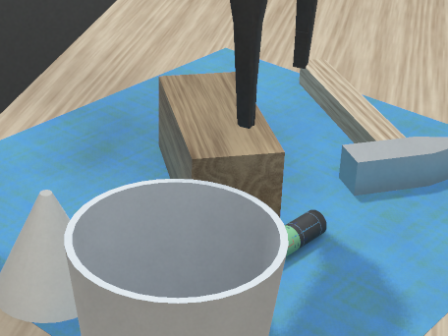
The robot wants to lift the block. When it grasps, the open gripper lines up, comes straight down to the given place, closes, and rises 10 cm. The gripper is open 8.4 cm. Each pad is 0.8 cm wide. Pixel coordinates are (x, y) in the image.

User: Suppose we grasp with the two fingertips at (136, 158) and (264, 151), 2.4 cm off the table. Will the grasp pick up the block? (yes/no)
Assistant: yes
